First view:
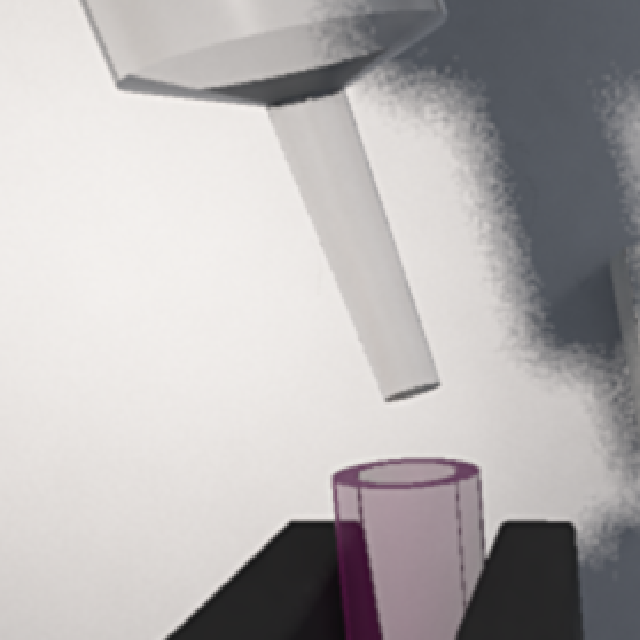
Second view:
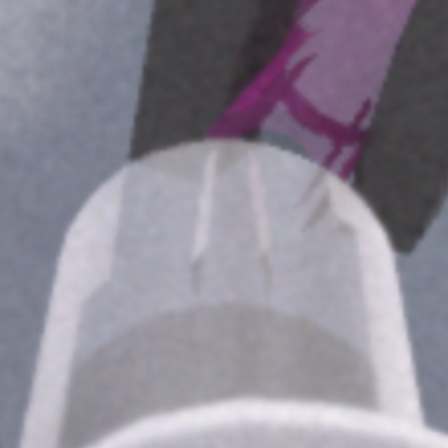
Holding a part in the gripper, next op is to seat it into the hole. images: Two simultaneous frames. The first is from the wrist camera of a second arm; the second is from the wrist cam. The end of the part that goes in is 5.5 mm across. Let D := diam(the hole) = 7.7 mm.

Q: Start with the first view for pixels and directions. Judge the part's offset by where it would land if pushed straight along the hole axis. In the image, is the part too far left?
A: No
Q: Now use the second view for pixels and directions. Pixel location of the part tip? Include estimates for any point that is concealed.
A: (233, 172)
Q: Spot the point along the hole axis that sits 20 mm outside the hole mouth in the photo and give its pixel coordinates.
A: (197, 264)
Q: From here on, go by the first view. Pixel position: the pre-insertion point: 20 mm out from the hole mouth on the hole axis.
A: (387, 216)
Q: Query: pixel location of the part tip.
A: (412, 392)
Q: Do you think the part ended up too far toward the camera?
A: Yes
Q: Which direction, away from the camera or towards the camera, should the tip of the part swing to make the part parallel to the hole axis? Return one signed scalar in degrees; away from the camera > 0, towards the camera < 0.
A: -0.8
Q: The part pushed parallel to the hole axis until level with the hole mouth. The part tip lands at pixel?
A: (419, 478)
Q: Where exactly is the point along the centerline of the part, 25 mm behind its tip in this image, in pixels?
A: (287, 51)
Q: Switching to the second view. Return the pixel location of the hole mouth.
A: (268, 172)
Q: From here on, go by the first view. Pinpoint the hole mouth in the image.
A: (407, 472)
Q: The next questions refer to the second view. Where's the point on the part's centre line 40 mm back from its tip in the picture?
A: (230, 388)
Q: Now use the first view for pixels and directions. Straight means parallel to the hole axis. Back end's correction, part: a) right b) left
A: a
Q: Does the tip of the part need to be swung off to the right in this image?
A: No.
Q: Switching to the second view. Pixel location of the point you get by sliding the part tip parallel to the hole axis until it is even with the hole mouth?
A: (256, 144)
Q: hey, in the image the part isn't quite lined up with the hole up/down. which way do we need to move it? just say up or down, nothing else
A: down
